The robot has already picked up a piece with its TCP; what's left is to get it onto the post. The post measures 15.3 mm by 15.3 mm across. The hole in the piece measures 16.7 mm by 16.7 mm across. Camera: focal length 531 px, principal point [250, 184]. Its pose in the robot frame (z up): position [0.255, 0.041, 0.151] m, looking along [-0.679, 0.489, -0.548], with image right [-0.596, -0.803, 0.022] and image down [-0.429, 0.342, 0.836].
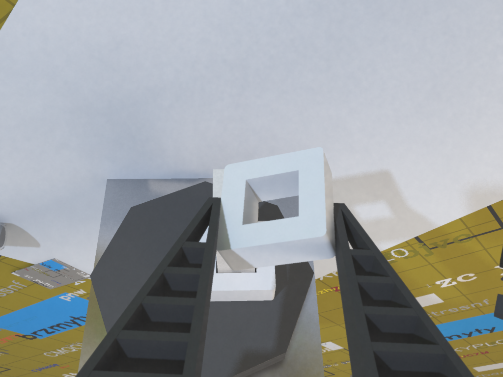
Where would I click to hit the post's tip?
[235, 187]

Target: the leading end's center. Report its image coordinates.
[282, 219]

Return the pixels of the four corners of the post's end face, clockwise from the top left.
[213, 169], [257, 169], [258, 206], [212, 207]

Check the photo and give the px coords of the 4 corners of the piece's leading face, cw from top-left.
[238, 187], [332, 170], [336, 258], [230, 271]

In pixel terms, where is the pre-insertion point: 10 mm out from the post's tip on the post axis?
[235, 171]

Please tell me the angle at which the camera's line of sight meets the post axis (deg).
33°

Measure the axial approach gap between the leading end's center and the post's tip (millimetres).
9 mm

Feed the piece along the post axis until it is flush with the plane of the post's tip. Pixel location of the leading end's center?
[281, 233]

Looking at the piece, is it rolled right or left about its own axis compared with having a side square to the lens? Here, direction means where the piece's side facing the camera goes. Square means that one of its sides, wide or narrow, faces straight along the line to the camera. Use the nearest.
Left

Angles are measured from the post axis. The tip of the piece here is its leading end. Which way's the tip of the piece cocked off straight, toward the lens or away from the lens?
Toward

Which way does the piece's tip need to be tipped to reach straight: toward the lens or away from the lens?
Away from the lens, by 5°.

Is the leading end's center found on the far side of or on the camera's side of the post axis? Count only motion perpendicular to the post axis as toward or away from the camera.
Camera's side

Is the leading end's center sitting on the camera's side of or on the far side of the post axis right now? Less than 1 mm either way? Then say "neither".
Camera's side

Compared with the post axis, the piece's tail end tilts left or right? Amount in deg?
Left, 21°

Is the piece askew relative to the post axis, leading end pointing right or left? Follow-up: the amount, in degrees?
Right, 21°

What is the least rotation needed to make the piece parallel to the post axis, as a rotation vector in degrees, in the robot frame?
[-4, -5, -21]

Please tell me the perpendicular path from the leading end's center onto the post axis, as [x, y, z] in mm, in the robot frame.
[8.9, 11.6, -17.5]

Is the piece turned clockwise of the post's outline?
Yes.

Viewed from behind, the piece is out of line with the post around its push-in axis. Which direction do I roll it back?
Counterclockwise

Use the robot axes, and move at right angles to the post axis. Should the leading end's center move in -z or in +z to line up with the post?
-z
